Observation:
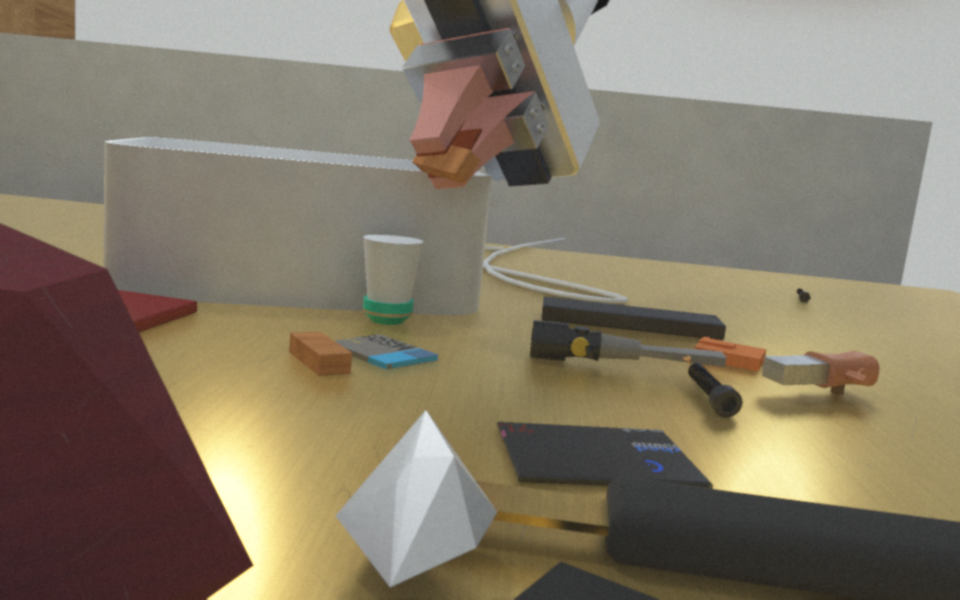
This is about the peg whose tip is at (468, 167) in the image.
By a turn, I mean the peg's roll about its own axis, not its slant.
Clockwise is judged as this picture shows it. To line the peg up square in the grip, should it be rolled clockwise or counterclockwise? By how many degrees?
17° clockwise

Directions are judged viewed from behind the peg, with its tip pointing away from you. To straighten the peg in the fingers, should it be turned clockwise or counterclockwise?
Counterclockwise

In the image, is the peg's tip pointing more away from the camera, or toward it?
Toward
